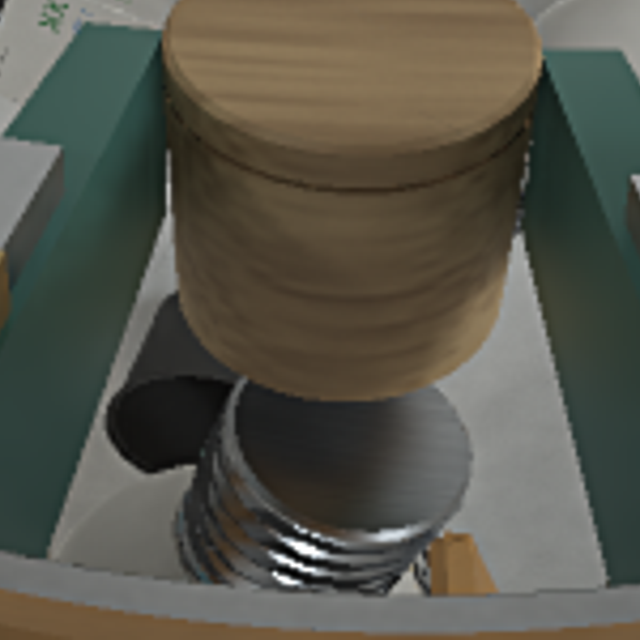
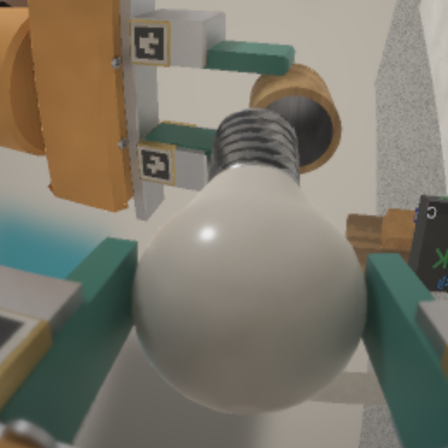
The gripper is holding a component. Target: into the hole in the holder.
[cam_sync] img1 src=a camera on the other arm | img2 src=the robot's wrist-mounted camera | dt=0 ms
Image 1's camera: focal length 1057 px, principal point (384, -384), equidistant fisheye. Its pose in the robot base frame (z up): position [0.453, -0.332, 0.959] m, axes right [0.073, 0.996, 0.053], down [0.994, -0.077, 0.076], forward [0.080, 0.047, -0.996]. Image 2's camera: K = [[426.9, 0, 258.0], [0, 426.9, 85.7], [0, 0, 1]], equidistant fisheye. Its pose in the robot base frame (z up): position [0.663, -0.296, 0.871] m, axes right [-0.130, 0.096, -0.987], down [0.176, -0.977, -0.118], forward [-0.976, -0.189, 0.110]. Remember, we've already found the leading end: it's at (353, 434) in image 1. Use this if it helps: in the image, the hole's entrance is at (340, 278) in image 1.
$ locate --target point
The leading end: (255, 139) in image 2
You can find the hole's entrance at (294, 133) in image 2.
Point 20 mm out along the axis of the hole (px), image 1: (334, 391)
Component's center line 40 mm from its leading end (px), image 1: (260, 585)
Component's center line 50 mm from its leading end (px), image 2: (250, 277)
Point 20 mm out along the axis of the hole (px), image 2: (297, 160)
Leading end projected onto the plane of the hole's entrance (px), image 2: (256, 126)
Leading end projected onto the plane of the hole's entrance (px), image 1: (358, 373)
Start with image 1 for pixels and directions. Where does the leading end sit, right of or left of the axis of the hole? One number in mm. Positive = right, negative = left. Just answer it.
2.2
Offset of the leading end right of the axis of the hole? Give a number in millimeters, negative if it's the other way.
2.2
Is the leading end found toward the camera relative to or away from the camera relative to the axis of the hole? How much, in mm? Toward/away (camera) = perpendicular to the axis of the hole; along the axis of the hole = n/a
Toward, 12.6 mm
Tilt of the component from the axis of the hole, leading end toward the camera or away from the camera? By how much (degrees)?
0 deg
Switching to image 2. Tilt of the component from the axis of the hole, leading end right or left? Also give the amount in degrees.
0 deg
